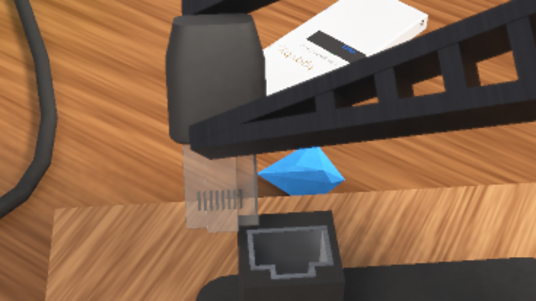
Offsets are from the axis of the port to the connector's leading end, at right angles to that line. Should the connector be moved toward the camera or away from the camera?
away from the camera
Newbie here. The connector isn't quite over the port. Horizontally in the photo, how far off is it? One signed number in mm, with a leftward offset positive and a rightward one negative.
+11 mm
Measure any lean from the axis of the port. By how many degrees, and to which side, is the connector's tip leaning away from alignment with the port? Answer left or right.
2 degrees, right
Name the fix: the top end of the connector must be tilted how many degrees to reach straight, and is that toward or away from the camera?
25 degrees toward the camera
